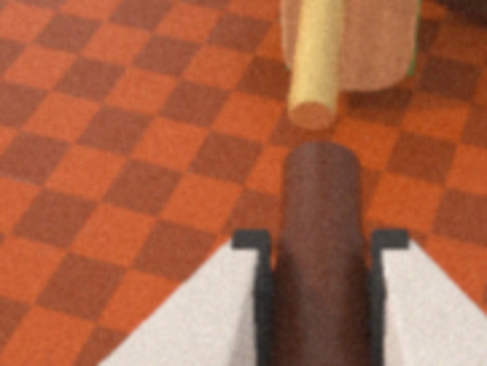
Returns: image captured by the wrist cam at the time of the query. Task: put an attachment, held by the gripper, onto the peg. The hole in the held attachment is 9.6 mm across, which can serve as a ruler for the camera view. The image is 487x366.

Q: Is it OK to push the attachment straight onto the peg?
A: Not yet. Tilt the attachment's tail end 4° to the left, pivoting on its leading end. Shift the attachment 2.8 mm to the left and 3.8 mm further from the camera. Then slide it straight on.
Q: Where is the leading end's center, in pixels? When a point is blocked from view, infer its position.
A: (321, 168)
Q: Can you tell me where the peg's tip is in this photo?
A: (311, 115)
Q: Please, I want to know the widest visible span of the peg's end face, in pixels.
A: 39
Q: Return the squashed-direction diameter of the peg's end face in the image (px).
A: 28
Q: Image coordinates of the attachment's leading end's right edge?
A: (361, 170)
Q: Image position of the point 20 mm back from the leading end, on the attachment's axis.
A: (321, 262)
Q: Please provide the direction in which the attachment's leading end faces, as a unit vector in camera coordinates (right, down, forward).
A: [0.00, -0.81, 0.59]
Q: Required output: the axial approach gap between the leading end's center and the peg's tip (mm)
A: 16.6
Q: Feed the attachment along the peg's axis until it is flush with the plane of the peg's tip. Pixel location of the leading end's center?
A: (327, 101)
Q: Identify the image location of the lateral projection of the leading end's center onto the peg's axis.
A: (304, 181)
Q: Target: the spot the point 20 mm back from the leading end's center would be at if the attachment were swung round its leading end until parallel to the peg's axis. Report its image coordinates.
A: (312, 262)
